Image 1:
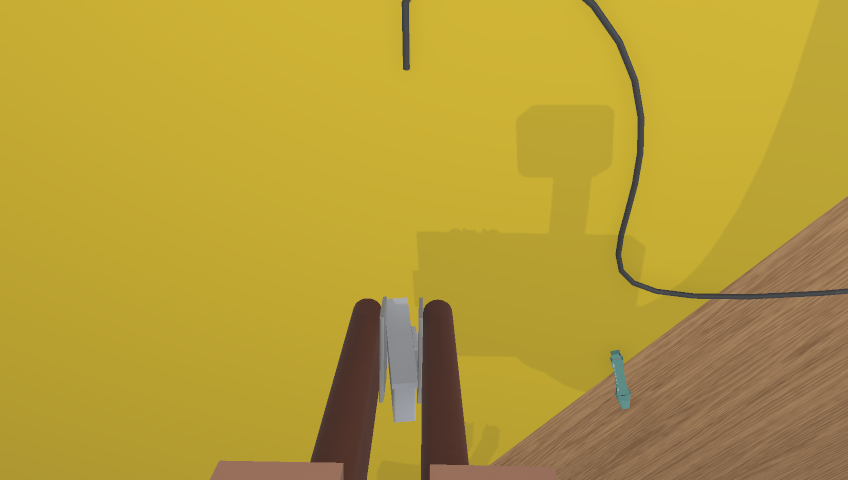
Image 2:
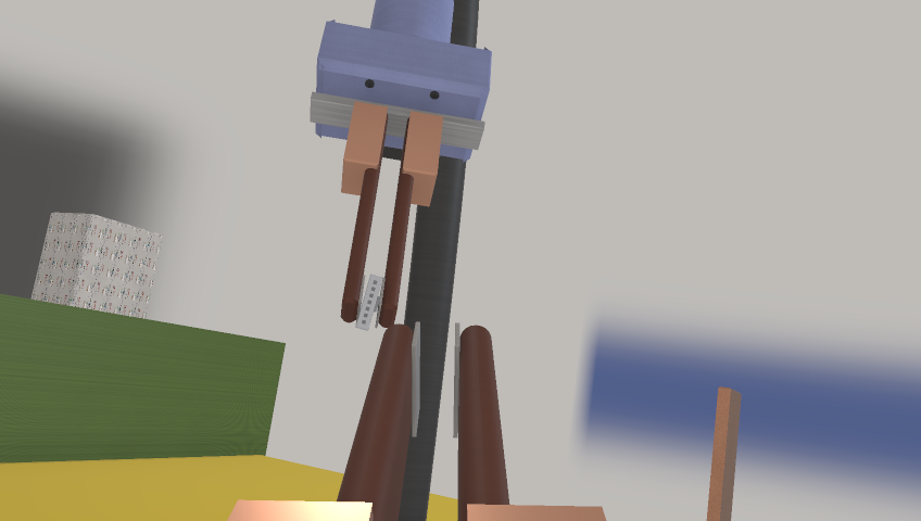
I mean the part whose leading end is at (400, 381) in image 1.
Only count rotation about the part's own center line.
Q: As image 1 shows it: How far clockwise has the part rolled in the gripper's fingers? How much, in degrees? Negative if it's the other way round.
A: -7

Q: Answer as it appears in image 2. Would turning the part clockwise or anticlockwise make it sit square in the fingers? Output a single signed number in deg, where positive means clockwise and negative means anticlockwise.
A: -7

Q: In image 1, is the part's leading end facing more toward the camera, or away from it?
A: away

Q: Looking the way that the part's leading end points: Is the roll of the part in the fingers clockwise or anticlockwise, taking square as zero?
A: anticlockwise
